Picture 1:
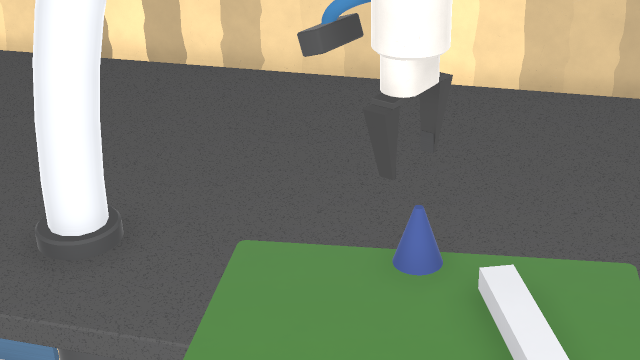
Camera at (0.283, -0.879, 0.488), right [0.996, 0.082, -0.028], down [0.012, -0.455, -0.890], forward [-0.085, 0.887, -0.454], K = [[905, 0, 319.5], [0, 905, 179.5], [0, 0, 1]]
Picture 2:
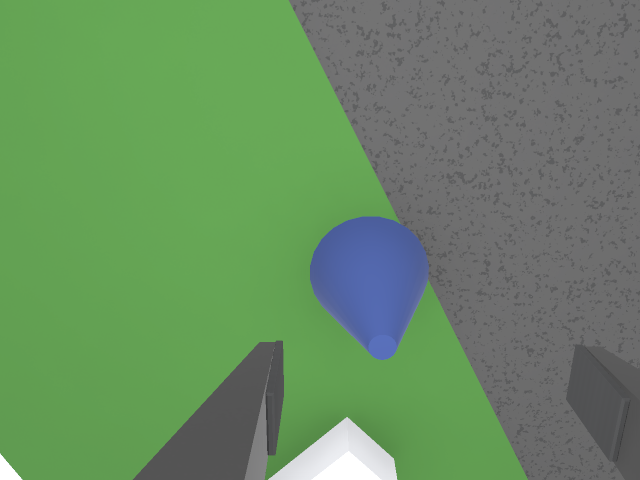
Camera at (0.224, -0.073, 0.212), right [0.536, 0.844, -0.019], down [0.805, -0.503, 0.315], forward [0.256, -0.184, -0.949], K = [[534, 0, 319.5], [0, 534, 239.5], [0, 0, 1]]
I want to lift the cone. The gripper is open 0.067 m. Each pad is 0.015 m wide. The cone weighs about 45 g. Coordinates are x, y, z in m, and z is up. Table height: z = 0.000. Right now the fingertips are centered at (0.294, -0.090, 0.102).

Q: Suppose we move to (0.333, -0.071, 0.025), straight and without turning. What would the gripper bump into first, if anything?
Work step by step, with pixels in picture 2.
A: Path of the gripper's tip: (426, 369) to (485, 313)
Height above the table: 0.102 m to 0.025 m
After 0.052 m, a finger hits the cone at (362, 336).
Answer: The cone

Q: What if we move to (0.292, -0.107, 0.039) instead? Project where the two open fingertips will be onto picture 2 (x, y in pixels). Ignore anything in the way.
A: (255, 288) and (446, 290)

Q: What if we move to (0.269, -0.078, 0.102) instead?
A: (268, 258) and (575, 262)
